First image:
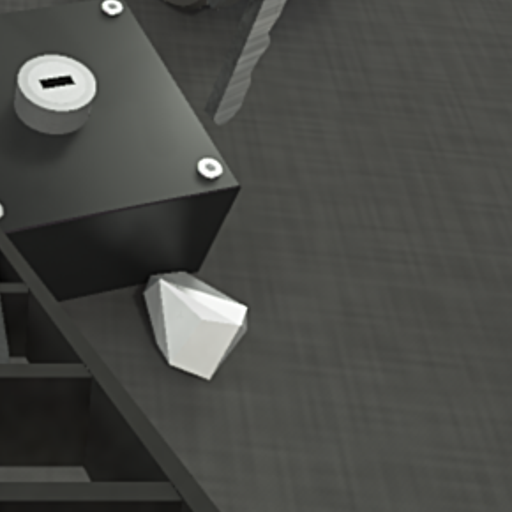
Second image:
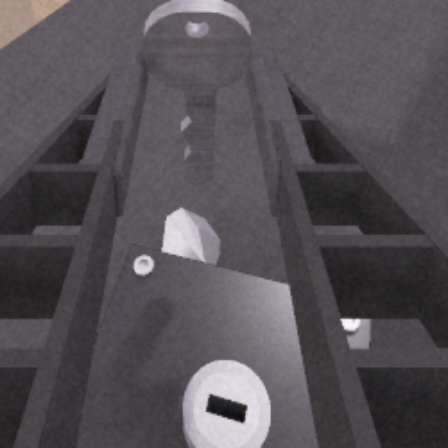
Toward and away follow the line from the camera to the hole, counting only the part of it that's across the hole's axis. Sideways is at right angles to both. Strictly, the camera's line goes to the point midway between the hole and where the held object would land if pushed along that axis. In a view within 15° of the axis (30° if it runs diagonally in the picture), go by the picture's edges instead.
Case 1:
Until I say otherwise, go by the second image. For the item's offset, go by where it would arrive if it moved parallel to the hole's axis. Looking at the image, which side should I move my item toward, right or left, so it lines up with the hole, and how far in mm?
Right, 8.2 mm

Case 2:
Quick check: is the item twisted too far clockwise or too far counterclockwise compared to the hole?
counterclockwise

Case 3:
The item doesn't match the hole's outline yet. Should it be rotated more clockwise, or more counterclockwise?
It should be rotated more clockwise.

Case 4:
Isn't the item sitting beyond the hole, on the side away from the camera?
Yes
